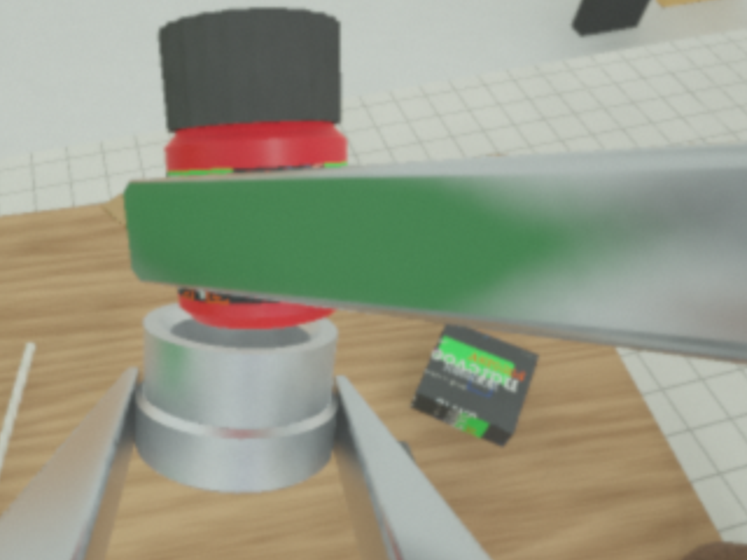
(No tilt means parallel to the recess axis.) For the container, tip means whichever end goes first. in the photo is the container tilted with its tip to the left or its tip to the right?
right
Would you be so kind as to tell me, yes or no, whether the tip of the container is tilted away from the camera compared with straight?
No
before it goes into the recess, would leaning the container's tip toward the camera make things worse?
yes
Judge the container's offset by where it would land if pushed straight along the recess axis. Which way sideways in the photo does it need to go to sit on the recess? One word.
left
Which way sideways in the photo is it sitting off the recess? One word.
right
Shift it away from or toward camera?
Away
